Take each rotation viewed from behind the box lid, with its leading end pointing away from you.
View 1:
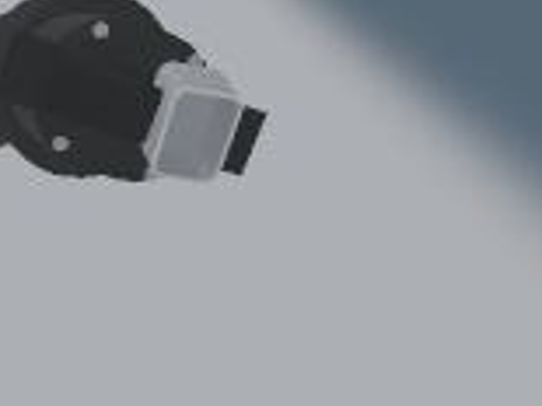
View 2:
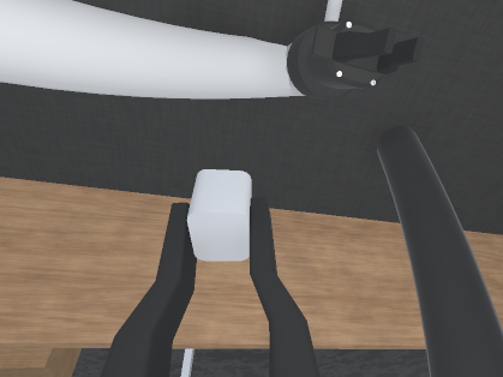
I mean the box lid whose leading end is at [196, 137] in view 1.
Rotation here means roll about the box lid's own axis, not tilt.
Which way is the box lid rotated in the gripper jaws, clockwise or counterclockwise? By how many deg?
8° clockwise
